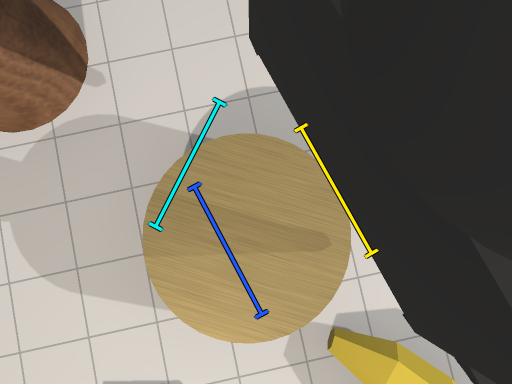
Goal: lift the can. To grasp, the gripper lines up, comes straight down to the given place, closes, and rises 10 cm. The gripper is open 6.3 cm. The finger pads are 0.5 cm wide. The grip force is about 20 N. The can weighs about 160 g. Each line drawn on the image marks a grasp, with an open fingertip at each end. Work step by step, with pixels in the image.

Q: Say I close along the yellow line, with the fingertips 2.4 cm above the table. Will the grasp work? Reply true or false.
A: Open fingertips: (301, 127) and (371, 253)
Way in: clear.
The fingers overlap it by 1.1 cm from their tips.
They only catch its edge, so the first finger pushes it aside.
Answer: false
